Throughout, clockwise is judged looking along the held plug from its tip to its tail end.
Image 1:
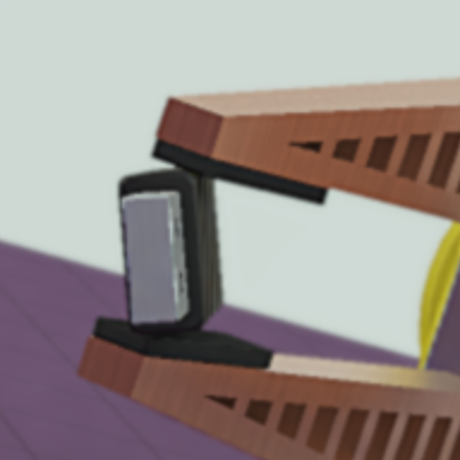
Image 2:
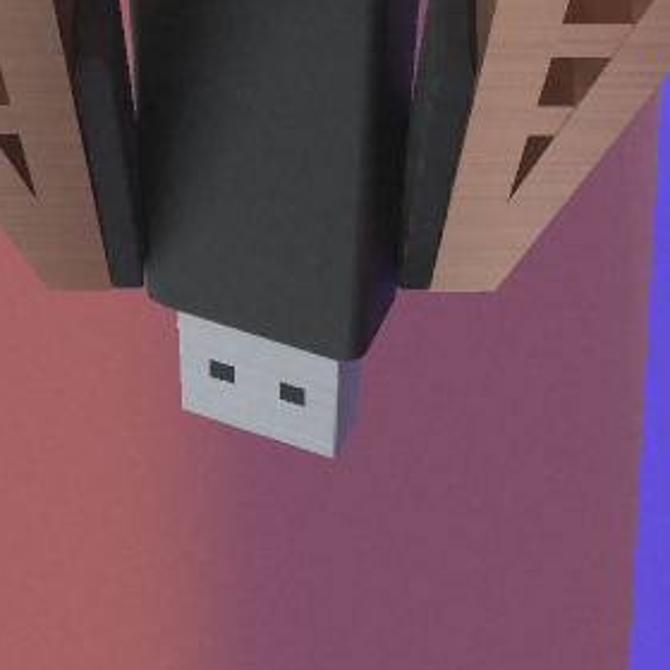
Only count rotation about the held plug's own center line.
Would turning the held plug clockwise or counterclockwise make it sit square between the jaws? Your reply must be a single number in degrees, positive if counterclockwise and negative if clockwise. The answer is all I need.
-23
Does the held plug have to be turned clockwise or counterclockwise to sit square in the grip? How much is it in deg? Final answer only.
Clockwise, 23°
